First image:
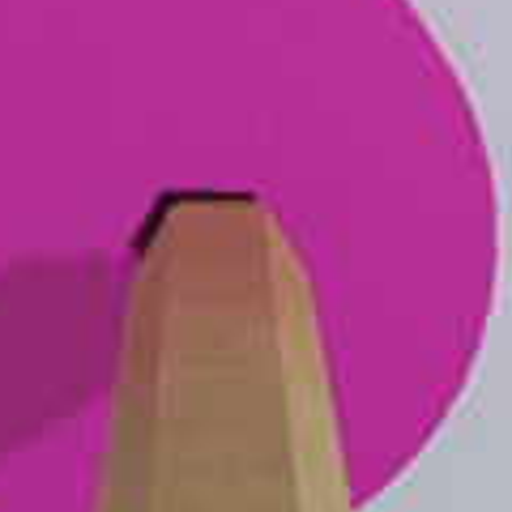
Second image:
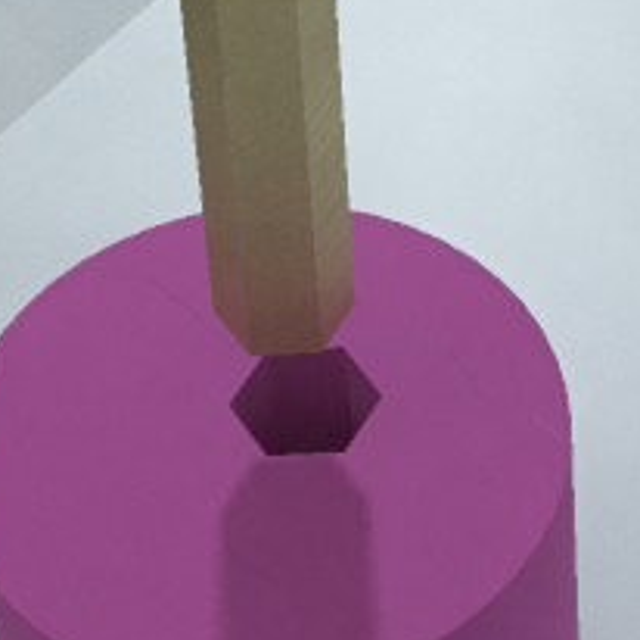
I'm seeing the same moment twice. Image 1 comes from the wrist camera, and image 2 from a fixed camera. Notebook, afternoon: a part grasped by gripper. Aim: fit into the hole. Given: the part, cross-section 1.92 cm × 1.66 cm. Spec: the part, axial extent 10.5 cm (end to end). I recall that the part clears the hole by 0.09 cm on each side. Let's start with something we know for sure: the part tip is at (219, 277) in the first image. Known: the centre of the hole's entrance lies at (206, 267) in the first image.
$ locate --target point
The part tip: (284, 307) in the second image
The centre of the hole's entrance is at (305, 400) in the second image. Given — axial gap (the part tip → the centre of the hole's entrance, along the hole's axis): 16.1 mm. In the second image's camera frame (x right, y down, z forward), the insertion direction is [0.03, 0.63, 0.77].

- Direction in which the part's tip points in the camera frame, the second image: [0.00, 0.66, 0.76]
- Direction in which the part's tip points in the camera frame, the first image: [0.01, -0.20, 0.98]
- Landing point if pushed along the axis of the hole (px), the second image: (294, 382)
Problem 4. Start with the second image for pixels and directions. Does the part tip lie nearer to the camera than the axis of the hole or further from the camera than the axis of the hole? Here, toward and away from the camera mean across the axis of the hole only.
Further
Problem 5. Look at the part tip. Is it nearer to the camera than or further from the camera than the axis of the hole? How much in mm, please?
3 mm further
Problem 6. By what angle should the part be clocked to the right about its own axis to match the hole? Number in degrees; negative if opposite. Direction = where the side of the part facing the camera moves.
-2
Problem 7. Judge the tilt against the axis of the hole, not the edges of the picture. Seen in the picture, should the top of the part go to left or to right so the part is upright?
left
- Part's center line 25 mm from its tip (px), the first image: (220, 345)
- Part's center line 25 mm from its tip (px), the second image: (273, 178)
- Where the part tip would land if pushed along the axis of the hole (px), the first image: (224, 243)
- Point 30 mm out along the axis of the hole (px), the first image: (194, 339)
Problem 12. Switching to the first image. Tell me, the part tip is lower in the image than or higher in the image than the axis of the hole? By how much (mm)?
3 mm higher
